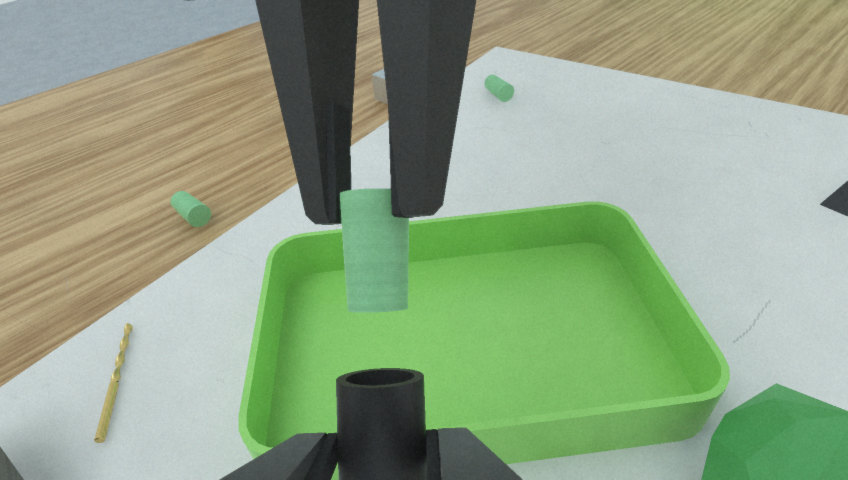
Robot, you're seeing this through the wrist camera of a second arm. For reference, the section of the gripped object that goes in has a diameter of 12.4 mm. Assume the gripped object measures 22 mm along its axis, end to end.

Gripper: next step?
It's lined up and straight, so guide it straight in.
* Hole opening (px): [380, 377]
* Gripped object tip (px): [378, 309]
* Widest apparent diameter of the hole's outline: 69 px
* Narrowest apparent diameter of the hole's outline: 15 px
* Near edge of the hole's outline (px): [380, 385]
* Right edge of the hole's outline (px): [414, 375]
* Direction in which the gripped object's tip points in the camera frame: [0.04, 1.00, -0.04]
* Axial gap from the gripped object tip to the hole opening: 12.7 mm
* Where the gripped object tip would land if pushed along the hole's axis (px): [380, 377]
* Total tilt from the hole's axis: 0°
